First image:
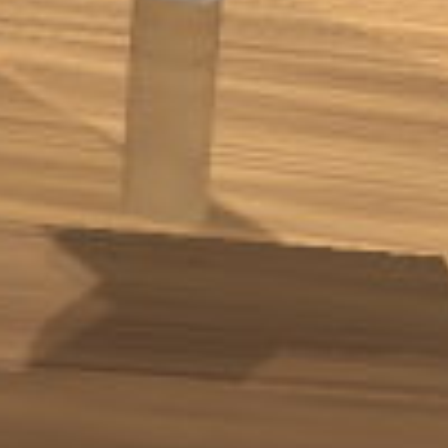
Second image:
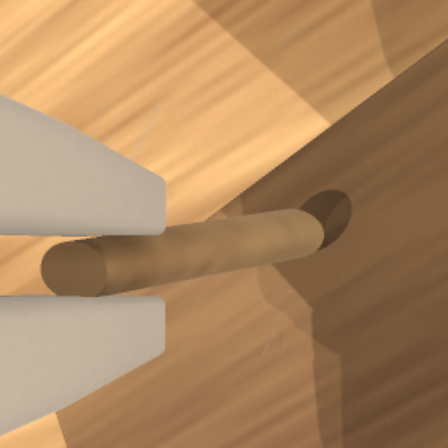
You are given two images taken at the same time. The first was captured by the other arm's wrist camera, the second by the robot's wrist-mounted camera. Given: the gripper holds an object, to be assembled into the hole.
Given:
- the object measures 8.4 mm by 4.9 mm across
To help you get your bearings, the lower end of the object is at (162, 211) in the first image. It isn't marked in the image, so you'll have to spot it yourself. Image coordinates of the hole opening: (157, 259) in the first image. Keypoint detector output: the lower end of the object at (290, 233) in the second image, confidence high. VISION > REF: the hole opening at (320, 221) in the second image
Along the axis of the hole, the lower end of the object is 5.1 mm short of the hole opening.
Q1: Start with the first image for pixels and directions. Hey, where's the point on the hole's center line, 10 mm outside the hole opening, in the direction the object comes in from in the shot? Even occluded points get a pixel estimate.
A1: (167, 157)
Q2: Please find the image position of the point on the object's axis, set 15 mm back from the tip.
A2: (173, 57)
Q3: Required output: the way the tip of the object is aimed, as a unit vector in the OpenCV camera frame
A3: [-0.08, 0.91, 0.41]
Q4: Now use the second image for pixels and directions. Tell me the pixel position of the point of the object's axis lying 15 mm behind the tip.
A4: (179, 252)
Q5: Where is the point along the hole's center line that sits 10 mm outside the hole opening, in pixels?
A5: (251, 222)
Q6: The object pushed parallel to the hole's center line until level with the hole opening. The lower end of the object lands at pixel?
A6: (324, 232)
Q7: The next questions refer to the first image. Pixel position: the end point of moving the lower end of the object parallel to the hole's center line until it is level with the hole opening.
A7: (157, 263)
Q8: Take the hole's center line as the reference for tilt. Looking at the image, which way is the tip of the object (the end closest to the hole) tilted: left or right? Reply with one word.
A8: right
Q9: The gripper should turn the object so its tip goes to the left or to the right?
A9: So the tip goes to the left.
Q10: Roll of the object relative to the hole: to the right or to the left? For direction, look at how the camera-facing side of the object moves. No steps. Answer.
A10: Left
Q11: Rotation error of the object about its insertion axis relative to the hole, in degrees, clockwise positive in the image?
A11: +27
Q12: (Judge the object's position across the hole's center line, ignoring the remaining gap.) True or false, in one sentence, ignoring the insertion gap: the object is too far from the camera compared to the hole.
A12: False, it is not too far from the camera.
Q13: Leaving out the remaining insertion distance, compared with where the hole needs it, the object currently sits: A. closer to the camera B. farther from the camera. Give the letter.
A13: A
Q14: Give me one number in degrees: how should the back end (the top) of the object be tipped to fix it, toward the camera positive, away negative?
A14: -5°
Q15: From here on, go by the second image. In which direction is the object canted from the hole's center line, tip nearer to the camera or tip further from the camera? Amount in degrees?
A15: 0°
